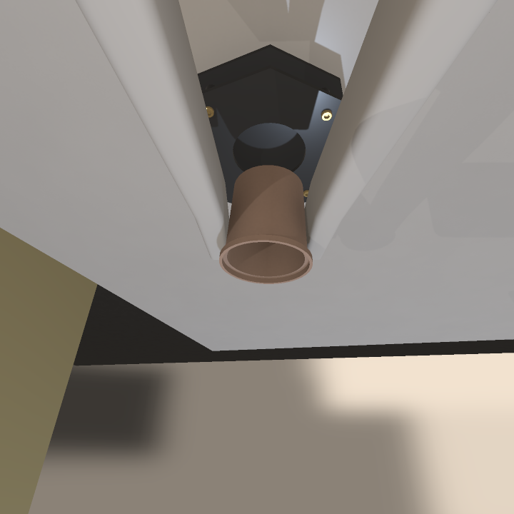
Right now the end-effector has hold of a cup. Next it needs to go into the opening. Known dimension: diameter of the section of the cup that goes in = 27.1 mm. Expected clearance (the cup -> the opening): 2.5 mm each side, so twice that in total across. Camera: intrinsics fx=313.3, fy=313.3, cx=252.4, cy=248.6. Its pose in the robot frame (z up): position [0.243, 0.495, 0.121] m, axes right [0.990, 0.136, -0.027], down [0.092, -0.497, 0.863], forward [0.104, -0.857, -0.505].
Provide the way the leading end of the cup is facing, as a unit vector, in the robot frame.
[0.03, 0.00, -1.00]

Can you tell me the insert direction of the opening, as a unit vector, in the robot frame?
[0.00, 0.00, -1.00]

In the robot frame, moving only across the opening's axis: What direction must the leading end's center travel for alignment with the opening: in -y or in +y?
-y

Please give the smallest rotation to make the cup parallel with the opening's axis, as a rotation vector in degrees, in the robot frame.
[0, 2, 0]

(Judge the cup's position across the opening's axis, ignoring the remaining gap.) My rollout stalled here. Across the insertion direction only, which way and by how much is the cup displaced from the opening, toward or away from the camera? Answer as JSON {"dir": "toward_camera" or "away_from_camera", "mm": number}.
{"dir": "toward_camera", "mm": 3.1}

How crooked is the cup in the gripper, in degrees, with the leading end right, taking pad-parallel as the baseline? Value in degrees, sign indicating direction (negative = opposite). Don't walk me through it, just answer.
3.1

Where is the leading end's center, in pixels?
(268, 190)

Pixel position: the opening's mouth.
(268, 153)

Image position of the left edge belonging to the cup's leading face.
(234, 189)

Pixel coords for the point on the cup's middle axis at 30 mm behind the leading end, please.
(265, 256)

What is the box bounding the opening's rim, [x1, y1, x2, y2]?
[232, 123, 305, 179]

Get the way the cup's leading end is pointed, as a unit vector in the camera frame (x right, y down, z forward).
[0.05, -0.86, 0.50]

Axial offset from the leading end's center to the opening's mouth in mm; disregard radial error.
23.7 mm

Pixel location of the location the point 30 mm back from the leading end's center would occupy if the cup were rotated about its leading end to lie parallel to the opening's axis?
(268, 257)

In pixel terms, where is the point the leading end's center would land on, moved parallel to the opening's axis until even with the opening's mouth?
(268, 148)
